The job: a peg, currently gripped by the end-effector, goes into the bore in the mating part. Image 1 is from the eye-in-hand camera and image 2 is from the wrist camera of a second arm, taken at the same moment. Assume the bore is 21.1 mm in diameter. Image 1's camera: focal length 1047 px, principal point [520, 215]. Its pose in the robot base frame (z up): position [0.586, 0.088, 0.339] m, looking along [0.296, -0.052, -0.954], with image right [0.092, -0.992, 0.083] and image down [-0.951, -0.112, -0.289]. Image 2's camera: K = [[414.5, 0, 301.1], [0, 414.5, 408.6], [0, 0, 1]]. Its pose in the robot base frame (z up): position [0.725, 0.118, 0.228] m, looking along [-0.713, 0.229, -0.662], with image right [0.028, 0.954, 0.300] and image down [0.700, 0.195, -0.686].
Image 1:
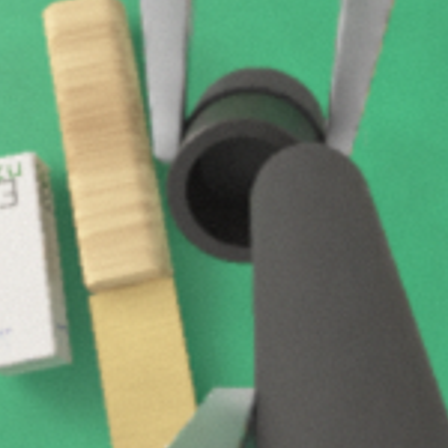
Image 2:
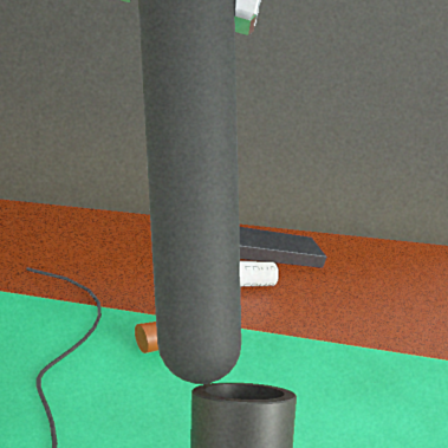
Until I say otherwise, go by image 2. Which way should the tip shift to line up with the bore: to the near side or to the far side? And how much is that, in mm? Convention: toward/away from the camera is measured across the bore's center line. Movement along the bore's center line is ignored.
3.1 mm to the far side

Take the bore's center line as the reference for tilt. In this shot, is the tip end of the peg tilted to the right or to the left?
It's tilted to the right.

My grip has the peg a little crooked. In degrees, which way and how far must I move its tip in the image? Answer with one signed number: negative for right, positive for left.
4°

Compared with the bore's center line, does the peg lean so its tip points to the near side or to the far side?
near side

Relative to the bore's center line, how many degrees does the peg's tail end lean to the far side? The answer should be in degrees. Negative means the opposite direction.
4

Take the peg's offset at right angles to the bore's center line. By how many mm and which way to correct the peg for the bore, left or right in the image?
11.2 mm right
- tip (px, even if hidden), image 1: [308, 184]
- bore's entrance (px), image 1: [245, 192]
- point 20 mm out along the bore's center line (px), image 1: [237, 223]
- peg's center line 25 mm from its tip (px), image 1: [317, 232]
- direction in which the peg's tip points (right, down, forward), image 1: [-0.24, -0.34, 0.91]
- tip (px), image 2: [201, 383]
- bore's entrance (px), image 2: [245, 391]
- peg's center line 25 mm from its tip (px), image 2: [198, 281]
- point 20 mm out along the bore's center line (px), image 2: [249, 314]
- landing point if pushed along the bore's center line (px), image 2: [201, 391]
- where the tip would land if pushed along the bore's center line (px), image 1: [308, 181]

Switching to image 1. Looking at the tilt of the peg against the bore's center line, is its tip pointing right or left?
left
